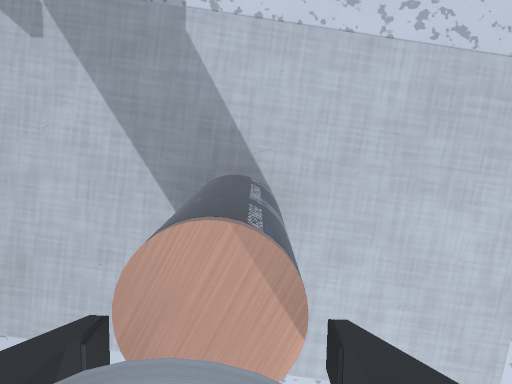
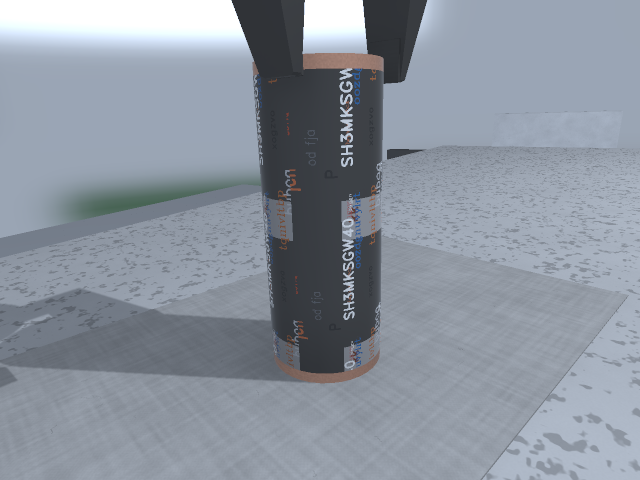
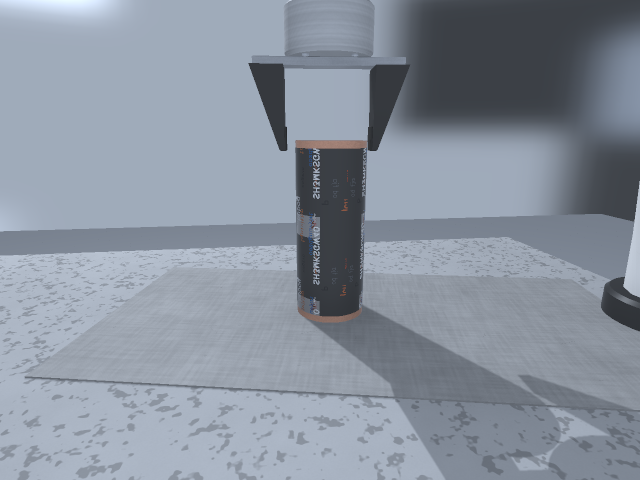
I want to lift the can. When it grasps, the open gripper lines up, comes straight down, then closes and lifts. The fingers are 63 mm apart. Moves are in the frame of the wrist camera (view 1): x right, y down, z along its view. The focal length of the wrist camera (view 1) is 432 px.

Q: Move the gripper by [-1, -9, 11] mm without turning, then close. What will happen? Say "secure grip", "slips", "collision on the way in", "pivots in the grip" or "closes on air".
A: secure grip

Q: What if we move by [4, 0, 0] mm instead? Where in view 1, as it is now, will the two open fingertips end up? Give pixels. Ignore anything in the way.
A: [124, 340] and [341, 343]
